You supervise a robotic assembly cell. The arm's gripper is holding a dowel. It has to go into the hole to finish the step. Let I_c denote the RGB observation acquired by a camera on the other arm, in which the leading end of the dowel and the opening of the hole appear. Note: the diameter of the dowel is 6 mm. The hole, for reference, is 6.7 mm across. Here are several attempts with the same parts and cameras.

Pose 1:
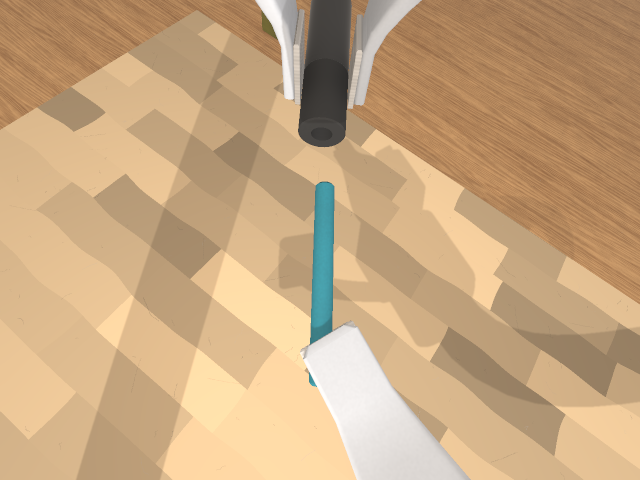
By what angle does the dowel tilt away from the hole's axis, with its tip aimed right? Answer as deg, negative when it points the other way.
-2
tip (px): (325, 184)
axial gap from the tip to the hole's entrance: 14.3 mm

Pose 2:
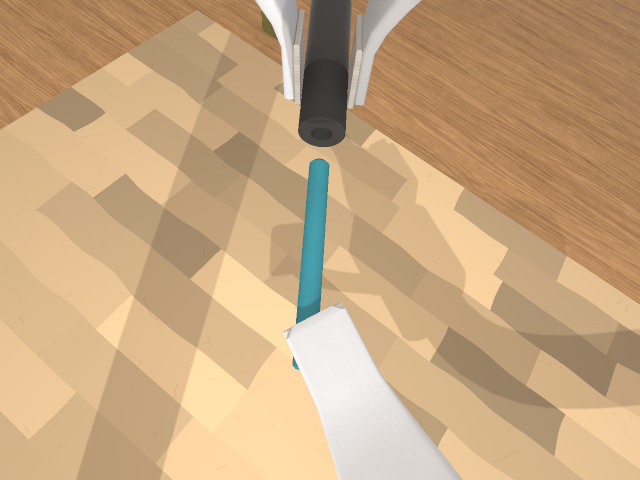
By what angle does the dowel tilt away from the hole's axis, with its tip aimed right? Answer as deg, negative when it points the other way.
0
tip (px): (319, 162)
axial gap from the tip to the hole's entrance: 10.0 mm

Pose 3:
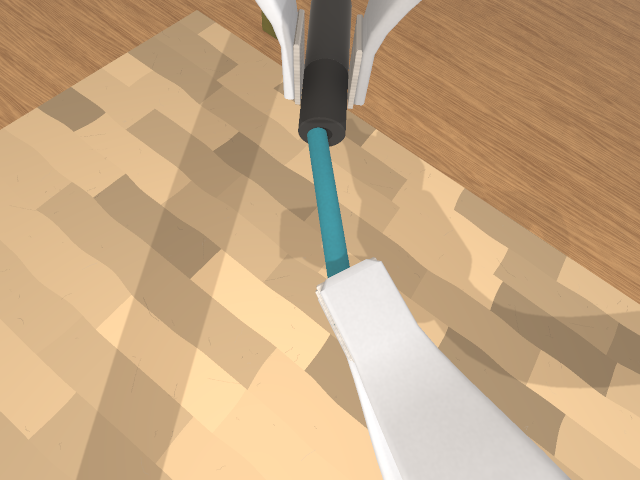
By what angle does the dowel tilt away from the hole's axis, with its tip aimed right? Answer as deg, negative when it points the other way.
-11
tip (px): (316, 132)
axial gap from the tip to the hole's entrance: 0.6 mm

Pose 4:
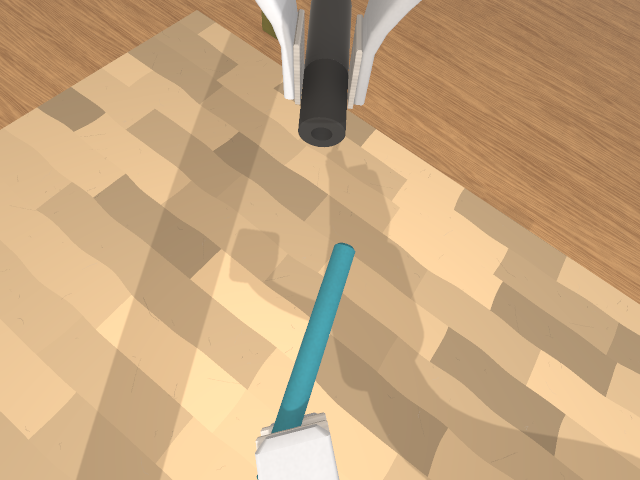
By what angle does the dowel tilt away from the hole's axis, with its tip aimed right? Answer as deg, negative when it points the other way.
+15
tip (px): (345, 246)
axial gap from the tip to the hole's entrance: 35.7 mm

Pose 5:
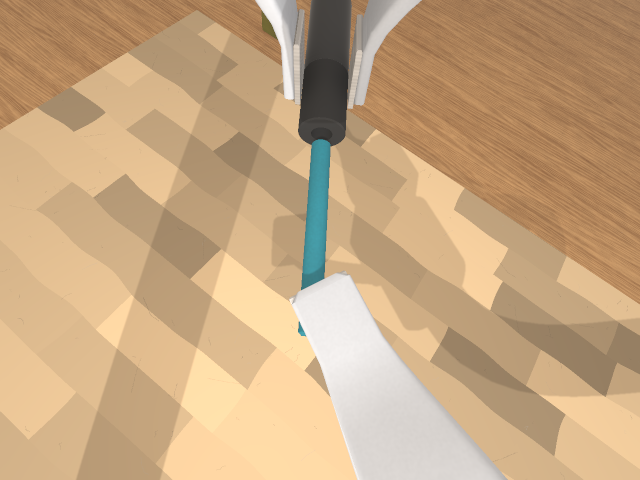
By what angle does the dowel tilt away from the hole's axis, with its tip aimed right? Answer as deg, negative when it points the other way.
-1
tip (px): (321, 143)
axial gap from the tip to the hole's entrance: 2.1 mm

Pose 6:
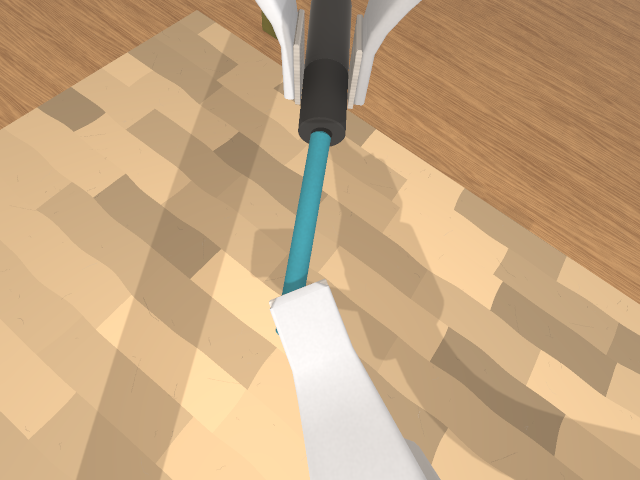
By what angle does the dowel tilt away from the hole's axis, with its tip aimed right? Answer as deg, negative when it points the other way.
+5
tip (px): (321, 134)
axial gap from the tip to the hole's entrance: 3.3 mm

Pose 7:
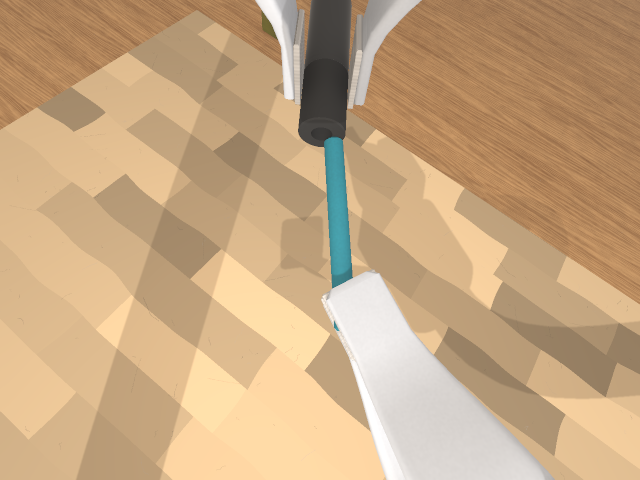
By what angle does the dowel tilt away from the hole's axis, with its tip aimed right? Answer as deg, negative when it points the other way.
-6
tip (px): (333, 140)
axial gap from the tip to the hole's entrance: 0.4 mm

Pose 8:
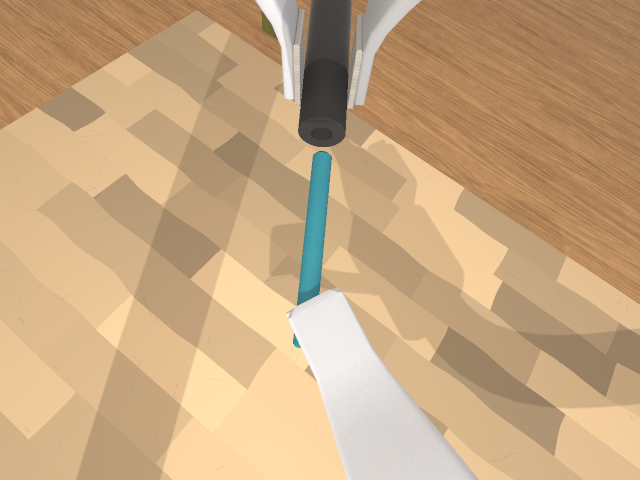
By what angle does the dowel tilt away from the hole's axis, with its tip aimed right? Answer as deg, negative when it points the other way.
+1
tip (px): (322, 154)
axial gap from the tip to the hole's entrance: 5.3 mm
